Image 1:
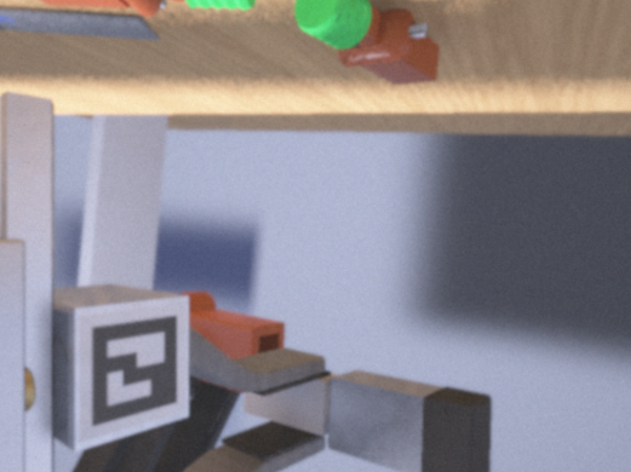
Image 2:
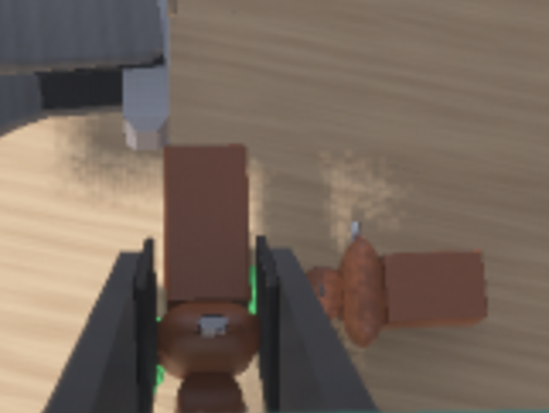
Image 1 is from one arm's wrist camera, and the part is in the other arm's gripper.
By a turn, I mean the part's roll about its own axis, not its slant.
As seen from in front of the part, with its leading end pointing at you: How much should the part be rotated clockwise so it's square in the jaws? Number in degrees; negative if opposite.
3
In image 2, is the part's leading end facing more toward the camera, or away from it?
away
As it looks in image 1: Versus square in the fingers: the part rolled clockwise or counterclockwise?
counterclockwise
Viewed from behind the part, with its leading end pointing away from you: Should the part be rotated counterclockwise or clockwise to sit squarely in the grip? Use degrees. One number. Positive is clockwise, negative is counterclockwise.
-3
